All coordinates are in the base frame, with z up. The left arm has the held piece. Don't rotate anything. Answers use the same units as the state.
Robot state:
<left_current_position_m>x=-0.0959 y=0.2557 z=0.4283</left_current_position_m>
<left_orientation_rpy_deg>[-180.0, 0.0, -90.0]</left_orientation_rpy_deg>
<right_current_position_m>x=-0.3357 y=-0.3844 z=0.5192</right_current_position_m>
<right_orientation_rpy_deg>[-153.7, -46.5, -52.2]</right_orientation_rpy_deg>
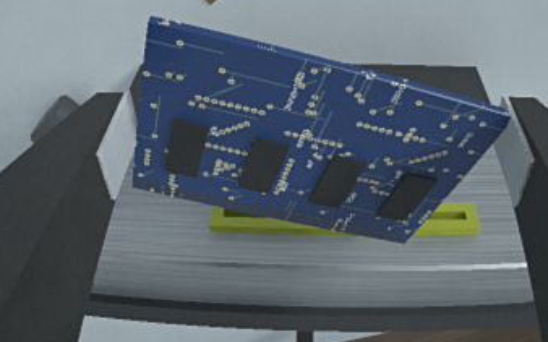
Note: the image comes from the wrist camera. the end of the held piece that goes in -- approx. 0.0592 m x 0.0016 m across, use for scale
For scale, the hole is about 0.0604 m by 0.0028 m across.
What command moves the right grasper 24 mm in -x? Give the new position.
x=-0.3597 y=-0.3844 z=0.5192
